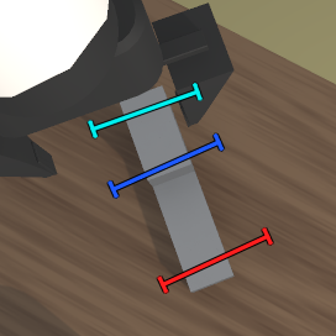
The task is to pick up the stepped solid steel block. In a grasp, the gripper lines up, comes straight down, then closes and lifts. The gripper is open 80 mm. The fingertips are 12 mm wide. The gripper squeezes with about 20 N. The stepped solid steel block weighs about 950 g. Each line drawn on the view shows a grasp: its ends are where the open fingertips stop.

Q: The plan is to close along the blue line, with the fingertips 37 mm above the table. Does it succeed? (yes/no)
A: yes
